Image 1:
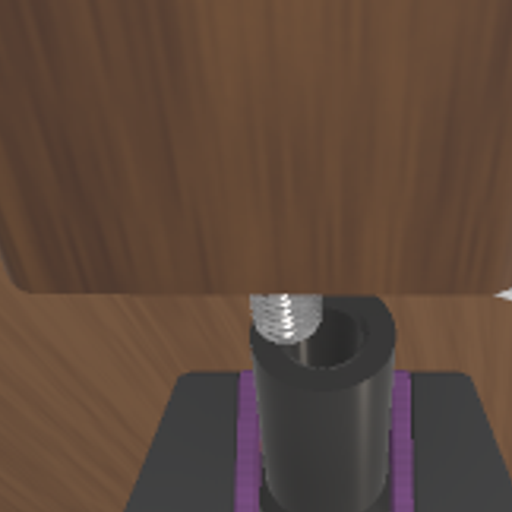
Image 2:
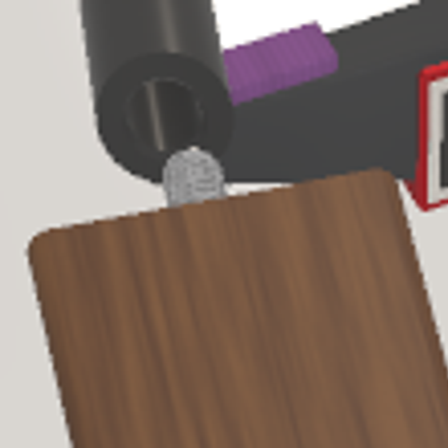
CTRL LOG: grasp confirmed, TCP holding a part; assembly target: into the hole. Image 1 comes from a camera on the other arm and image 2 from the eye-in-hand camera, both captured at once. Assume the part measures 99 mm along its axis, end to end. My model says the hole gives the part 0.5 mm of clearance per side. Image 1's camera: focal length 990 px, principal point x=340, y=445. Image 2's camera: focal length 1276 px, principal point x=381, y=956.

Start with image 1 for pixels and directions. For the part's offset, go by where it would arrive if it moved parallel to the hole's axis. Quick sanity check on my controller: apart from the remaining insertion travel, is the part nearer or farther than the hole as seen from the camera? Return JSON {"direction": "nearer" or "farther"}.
{"direction": "nearer"}
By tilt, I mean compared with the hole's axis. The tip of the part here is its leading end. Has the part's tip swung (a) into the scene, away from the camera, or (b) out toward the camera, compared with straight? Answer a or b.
a
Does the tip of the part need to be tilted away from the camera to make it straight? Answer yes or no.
no
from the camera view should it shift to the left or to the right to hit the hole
to the right
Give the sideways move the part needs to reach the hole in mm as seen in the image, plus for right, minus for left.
+3.1 mm
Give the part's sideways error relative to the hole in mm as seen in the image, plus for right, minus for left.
-3.1 mm
